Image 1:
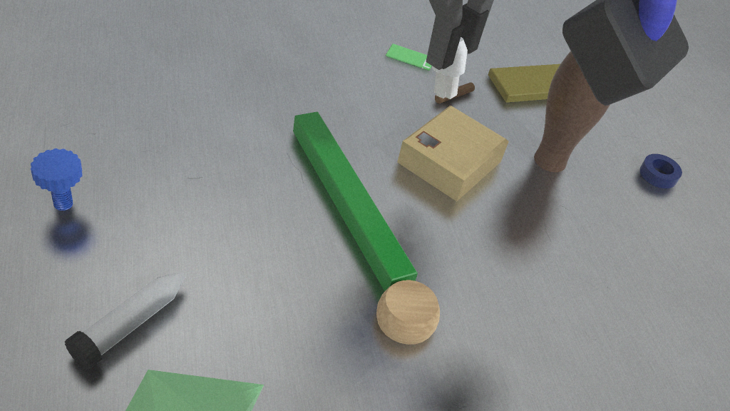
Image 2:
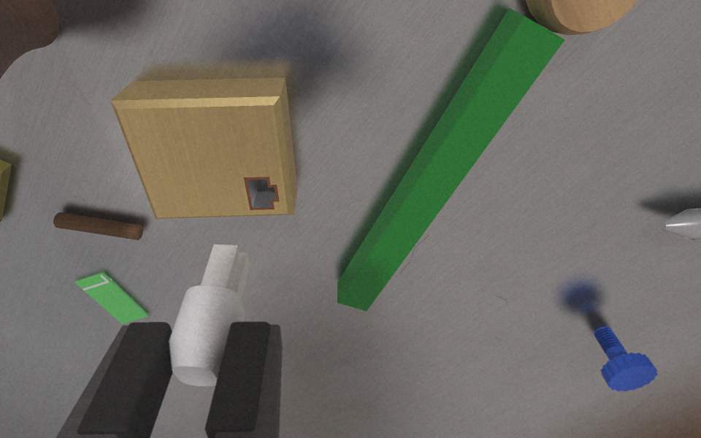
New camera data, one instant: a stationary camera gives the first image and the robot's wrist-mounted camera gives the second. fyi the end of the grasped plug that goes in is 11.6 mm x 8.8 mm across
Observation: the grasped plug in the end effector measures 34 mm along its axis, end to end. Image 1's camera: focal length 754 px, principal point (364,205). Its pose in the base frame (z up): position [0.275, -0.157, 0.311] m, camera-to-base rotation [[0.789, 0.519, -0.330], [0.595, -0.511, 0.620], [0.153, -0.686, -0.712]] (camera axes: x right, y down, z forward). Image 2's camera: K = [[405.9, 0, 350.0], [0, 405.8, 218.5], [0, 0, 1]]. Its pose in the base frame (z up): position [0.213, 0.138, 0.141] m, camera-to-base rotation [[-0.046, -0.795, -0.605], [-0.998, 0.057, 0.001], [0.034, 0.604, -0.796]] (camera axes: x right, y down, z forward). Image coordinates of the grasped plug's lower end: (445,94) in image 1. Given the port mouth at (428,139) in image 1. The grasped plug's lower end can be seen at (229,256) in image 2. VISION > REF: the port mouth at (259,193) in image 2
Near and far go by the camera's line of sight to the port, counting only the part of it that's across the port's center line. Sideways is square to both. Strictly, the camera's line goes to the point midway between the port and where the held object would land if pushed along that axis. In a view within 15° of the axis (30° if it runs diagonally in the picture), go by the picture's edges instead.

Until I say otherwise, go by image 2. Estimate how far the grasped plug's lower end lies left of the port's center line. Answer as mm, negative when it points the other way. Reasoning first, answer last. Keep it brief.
Leading end at (229,256), port at (259,193)
Gap along the axis ≈ 33.5 mm
Pushed straight in, it lands at (249,192)
Its miss has a component of 10.5 px left
Scale that way ≈ 2.9 px/mm
Offset = 10.5 / 2.9 = 3.6 mm
=> +3.6

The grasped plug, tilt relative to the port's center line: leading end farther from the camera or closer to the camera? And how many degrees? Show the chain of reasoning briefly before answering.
If it were straight, the grasped plug would be seen about 44° from end-on
It's seen about 56° from end-on
Its tail end leans 56 - 44 = 12° farther from the camera, so its leading end points closer to the camera
=> closer, 12°
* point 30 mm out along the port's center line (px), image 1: (439,100)
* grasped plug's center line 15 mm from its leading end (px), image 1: (448,70)
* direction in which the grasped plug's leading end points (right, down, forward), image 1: [-0.04, 0.81, 0.59]
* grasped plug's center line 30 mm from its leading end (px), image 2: (201,358)
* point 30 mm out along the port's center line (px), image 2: (244,250)
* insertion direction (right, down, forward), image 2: [-0.03, -0.60, 0.80]
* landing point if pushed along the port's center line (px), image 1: (432,137)

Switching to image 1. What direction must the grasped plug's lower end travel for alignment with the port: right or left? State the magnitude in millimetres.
left, 2.2 mm

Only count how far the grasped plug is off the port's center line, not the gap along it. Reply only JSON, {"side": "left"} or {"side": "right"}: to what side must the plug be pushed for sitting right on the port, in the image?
{"side": "left"}
